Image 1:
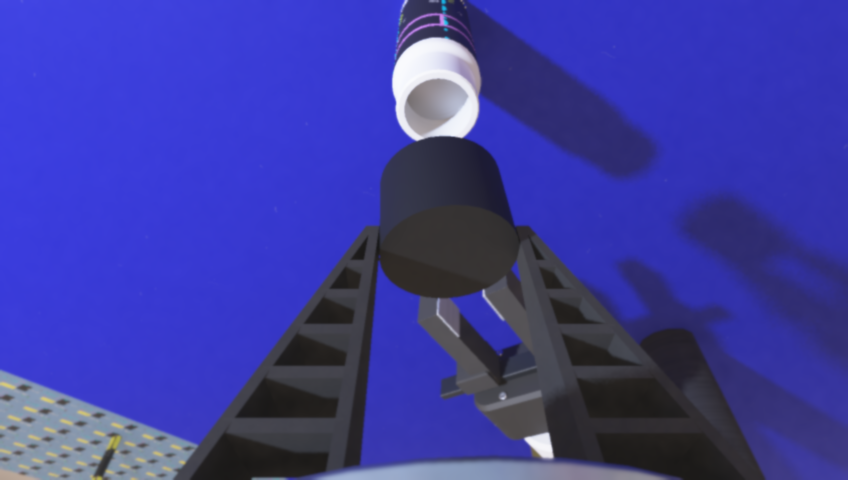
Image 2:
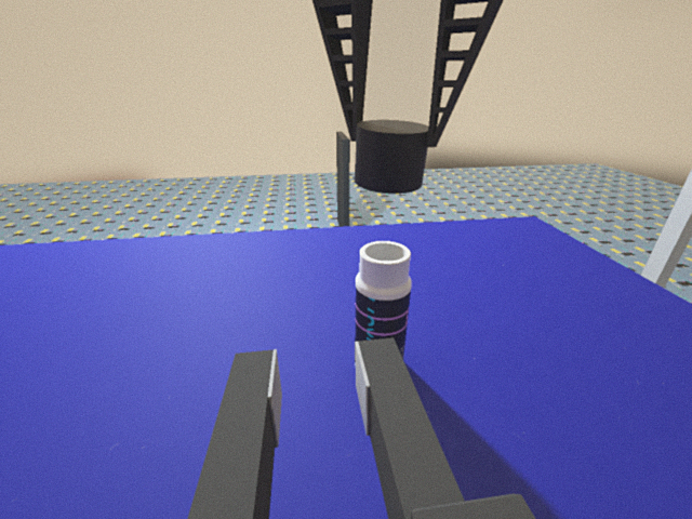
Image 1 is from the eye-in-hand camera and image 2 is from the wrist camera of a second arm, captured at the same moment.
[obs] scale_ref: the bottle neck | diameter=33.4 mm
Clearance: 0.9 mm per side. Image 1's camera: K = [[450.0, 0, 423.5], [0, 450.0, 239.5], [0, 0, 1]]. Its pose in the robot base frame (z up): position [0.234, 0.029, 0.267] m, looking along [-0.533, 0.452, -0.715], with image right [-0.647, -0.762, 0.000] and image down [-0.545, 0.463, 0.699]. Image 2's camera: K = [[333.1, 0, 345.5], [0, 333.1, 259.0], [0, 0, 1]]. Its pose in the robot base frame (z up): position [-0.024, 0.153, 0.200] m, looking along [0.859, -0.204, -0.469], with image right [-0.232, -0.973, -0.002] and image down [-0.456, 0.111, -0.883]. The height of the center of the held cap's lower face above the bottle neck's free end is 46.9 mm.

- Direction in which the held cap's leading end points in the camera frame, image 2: [-0.03, 0.85, 0.52]
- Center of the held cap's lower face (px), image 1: [440, 186]
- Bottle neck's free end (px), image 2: [385, 251]
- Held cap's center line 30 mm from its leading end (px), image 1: [448, 253]

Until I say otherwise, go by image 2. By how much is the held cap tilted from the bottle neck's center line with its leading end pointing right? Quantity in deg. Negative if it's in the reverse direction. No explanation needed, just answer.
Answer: -2.3

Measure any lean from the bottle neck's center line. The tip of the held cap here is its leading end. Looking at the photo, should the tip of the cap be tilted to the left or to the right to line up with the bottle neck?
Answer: To the right.
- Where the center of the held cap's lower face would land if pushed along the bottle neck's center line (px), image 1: [437, 115]

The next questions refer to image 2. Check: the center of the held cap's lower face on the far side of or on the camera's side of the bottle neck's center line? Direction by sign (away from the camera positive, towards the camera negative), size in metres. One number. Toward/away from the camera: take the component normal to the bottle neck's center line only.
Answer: -0.0019

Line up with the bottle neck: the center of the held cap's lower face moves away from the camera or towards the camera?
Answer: Away
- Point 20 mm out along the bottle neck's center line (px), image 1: [438, 137]
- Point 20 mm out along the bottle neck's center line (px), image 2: [386, 223]

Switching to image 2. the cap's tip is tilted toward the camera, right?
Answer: no

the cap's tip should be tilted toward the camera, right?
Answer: yes
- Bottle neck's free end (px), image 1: [437, 110]
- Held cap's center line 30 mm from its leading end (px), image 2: [393, 128]
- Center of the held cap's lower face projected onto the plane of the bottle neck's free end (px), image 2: [383, 252]
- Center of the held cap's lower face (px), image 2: [387, 182]
